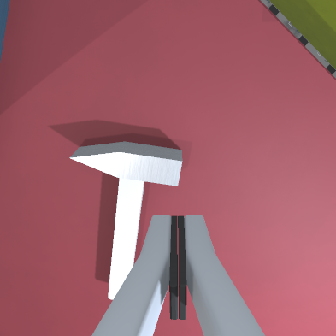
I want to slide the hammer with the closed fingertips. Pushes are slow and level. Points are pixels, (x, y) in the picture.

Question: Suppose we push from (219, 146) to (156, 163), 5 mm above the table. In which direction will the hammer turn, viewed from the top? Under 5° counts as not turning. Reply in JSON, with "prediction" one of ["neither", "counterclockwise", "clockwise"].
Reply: {"prediction": "neither"}
